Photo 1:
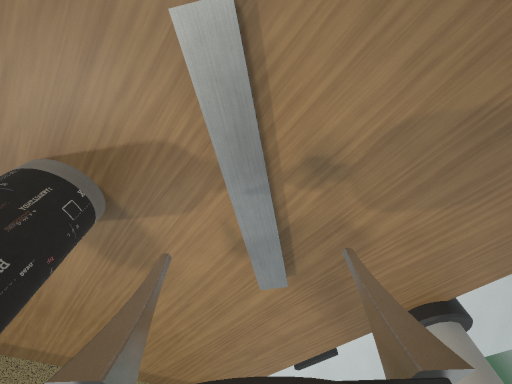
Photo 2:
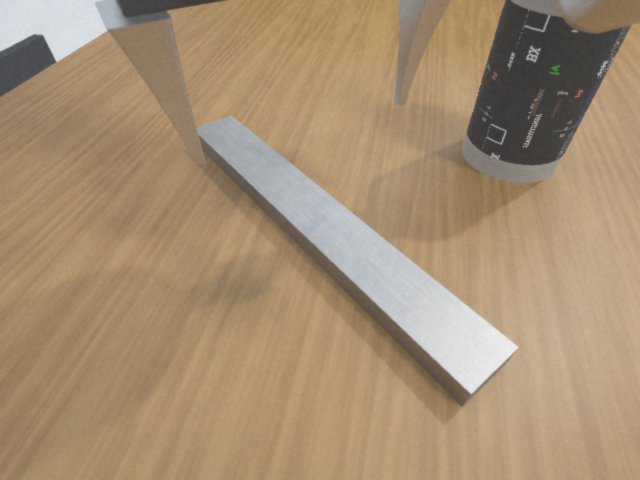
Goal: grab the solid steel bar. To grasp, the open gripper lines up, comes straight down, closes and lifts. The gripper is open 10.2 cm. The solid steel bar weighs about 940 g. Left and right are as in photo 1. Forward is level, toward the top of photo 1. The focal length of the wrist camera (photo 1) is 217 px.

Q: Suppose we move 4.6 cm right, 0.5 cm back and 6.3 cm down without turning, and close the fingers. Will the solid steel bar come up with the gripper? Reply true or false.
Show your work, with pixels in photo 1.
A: Open fingertips: (249, 197) and (370, 194)
Their height above the table: 0.8 cm
Way in: a finger hits the solid steel bar at (249, 203).
Answer: false
